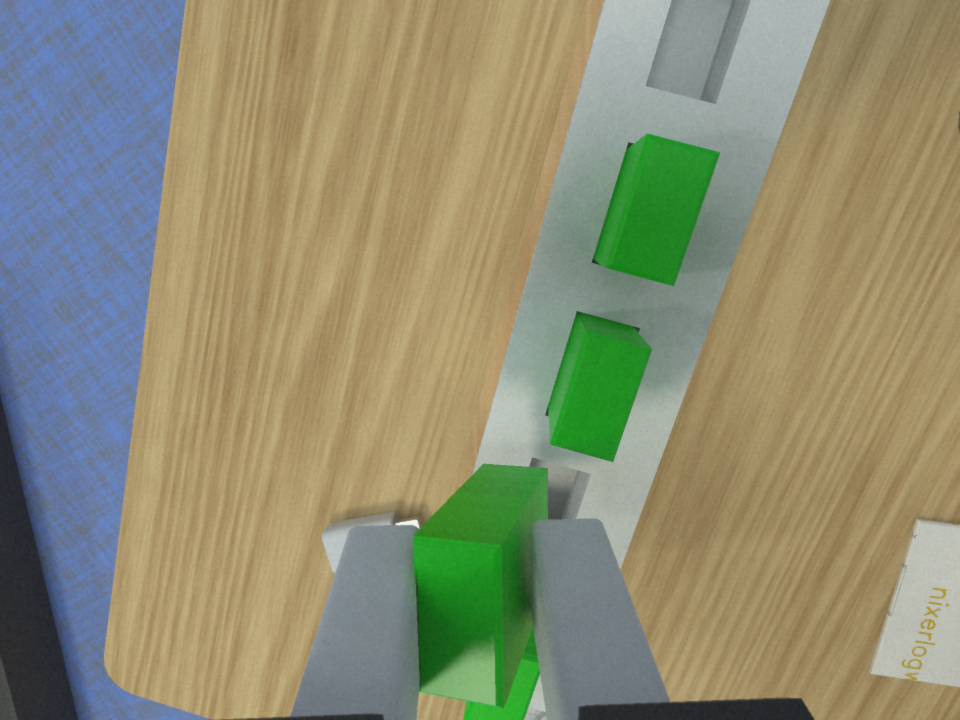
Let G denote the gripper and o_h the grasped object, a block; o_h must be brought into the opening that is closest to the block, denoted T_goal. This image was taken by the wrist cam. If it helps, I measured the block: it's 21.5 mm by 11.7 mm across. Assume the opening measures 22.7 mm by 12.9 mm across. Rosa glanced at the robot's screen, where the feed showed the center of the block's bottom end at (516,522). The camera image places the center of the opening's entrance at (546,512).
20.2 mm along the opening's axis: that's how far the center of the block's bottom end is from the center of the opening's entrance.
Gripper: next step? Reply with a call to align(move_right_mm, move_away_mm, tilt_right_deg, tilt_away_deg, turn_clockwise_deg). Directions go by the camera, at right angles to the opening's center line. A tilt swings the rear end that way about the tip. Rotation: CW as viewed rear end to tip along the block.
align(5.8, 8.5, 11, 7, 17)
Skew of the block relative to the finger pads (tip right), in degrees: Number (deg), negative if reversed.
18
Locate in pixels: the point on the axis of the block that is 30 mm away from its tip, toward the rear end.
(465,609)
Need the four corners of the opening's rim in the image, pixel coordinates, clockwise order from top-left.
(532,457), (591,473), (560,564), (504,548)
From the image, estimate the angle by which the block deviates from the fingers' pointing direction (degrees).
21°
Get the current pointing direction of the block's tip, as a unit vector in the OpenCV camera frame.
[0.29, -0.12, 0.95]
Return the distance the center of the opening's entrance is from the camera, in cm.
13.1 cm
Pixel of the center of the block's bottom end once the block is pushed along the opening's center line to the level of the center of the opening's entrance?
(520,474)
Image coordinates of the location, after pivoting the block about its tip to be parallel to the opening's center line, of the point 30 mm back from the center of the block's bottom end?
(507,638)
